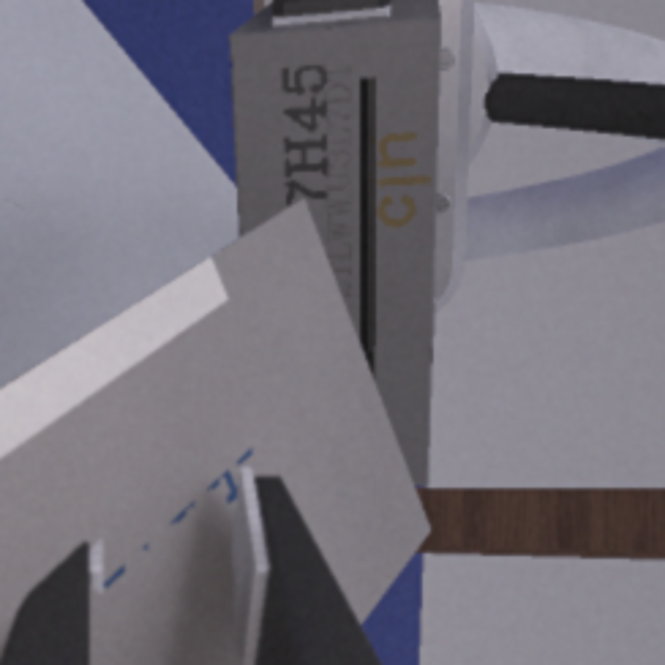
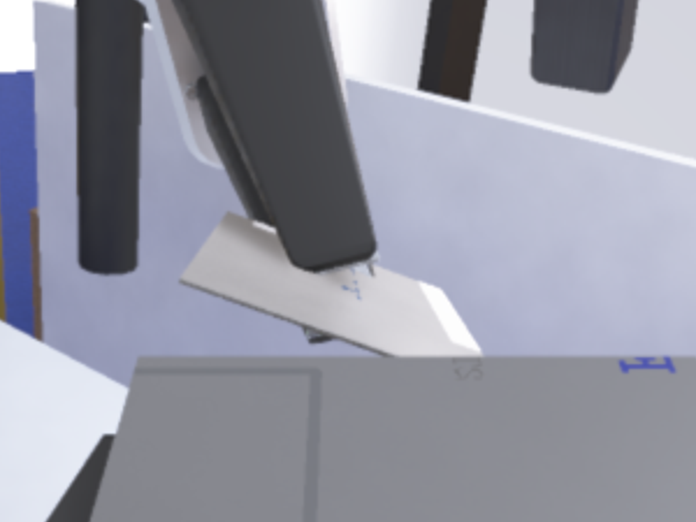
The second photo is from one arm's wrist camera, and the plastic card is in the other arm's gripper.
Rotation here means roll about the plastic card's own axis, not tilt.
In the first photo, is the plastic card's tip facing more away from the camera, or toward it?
away
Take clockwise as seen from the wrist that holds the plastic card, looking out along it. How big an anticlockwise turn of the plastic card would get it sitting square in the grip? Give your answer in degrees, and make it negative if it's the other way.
-29
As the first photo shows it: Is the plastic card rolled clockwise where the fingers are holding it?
no
